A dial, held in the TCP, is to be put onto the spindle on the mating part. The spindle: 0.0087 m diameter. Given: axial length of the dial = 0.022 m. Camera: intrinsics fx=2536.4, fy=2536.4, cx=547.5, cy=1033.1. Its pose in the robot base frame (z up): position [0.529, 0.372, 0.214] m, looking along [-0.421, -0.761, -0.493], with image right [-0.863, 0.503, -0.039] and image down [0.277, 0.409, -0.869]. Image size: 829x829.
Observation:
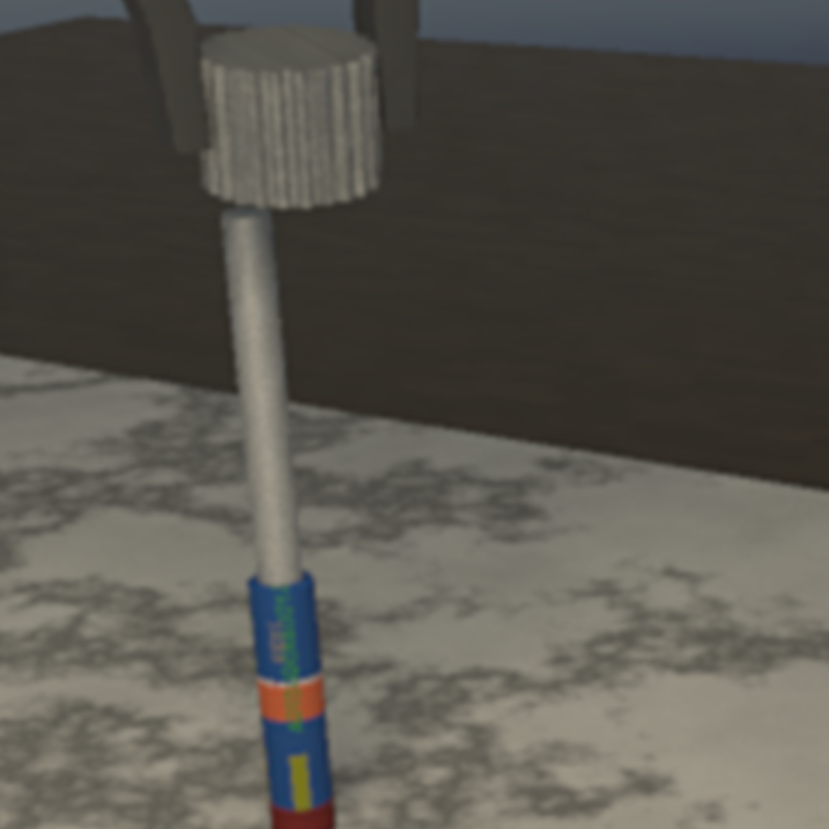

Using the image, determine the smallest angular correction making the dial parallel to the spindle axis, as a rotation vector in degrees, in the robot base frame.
[6, -1, 0]
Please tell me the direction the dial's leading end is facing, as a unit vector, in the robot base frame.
[-0.02, -0.11, -0.99]
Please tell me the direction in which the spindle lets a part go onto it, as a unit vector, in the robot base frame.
[0.00, 0.00, -1.00]
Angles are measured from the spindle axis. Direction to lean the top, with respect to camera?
Away from the camera.
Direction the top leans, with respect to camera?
Toward the camera.
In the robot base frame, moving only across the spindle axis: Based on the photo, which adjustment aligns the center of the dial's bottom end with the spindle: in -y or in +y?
-y
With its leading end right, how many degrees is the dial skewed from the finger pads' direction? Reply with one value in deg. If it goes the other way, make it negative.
0
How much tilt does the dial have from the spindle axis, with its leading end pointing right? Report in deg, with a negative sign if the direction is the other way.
-1
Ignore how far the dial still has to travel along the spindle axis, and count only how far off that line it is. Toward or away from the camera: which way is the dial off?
Toward the camera
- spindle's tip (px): [245, 212]
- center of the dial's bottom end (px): [292, 180]
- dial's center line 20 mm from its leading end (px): [285, 58]
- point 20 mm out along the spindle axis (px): [234, 94]
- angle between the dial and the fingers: 8 degrees
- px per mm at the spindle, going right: 5.6
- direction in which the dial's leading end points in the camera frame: [0.00, 0.81, 0.58]
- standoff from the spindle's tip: 8.5 mm
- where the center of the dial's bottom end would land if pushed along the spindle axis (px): [297, 231]
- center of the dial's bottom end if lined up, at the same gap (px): [241, 163]
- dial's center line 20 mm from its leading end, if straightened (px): [282, 55]
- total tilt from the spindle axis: 6 degrees
